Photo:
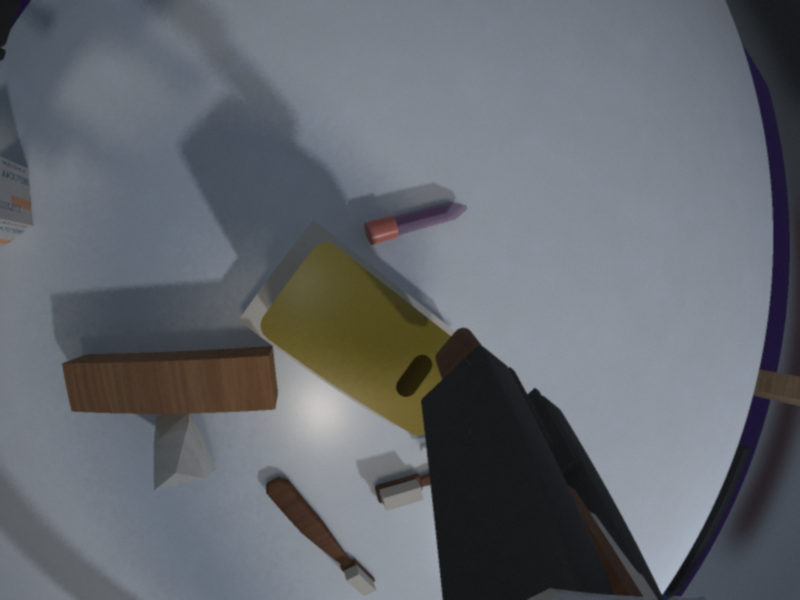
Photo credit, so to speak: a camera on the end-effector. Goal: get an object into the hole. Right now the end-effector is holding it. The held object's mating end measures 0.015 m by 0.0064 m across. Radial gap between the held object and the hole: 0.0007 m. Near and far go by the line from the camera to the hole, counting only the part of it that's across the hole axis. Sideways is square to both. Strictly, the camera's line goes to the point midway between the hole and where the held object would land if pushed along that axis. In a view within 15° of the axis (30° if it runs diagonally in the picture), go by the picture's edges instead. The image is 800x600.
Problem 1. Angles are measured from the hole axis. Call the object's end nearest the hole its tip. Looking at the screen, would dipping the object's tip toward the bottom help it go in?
Yes
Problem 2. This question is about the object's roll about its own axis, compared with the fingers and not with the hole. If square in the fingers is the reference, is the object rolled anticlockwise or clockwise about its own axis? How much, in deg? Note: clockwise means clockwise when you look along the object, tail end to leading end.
Anticlockwise, 1°
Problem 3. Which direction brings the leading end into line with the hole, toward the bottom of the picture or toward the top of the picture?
Down
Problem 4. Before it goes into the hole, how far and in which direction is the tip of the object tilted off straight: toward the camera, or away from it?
8° away from the camera
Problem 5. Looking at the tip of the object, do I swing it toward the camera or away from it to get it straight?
Toward
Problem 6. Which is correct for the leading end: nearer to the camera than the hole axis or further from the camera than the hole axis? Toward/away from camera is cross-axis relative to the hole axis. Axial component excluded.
Further
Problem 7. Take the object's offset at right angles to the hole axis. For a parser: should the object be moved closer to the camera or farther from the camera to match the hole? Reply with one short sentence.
It should be moved closer to the camera.
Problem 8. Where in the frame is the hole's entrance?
[414, 376]
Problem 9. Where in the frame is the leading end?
[451, 343]
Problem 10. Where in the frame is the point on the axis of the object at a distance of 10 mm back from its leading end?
[457, 354]
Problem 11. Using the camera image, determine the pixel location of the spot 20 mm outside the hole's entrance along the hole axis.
[435, 392]
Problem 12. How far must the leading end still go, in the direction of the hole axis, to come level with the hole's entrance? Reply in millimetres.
7.3 mm
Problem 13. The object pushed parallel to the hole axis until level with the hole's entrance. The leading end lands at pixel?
[443, 340]
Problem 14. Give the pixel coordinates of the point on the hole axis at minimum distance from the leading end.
[421, 381]
